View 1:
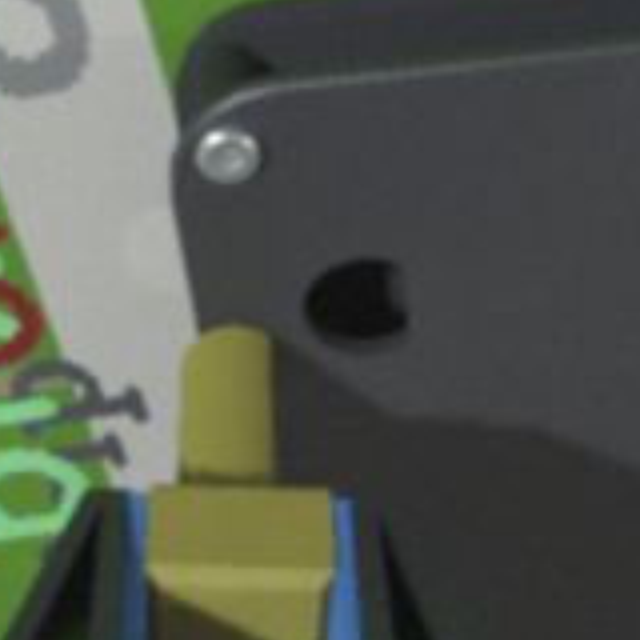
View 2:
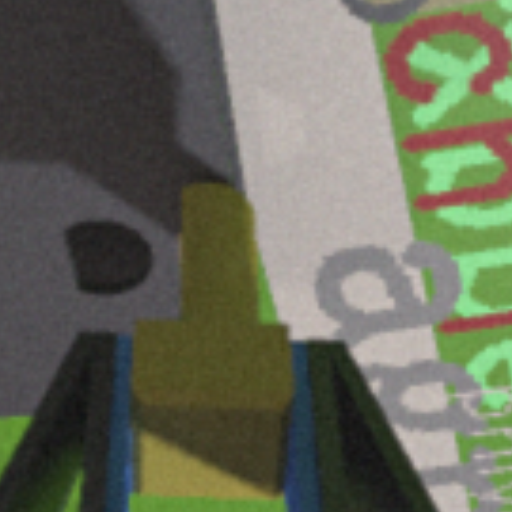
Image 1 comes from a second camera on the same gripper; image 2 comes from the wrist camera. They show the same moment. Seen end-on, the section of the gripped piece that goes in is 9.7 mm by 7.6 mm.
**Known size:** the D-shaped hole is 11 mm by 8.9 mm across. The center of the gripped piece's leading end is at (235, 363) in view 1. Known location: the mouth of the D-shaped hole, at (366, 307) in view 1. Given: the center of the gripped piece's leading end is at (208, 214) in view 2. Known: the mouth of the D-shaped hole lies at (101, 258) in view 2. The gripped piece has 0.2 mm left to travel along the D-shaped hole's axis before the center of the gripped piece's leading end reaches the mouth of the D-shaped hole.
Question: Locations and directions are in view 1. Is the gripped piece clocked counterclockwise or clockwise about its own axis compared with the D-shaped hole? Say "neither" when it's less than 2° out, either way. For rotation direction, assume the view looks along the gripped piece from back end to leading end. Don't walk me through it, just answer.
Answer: clockwise
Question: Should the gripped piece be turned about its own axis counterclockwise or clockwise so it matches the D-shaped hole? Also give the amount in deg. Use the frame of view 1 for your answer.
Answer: 10° counterclockwise
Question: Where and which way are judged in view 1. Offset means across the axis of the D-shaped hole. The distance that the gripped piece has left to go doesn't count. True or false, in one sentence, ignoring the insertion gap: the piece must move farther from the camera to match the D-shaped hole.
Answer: False, it must not move farther from the camera.
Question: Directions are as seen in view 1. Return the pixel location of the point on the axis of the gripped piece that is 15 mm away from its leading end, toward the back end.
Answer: (236, 495)
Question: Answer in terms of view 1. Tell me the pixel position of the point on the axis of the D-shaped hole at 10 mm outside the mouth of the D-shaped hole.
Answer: (375, 391)
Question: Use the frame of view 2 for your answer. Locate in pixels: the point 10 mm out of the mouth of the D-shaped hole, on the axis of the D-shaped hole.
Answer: (95, 332)
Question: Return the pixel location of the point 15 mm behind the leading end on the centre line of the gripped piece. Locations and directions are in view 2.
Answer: (209, 328)
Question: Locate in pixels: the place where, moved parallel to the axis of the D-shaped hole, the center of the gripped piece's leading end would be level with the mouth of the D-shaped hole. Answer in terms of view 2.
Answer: (208, 213)
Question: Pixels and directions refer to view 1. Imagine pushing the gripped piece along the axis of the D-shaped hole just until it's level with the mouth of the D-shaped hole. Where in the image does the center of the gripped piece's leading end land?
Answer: (235, 361)
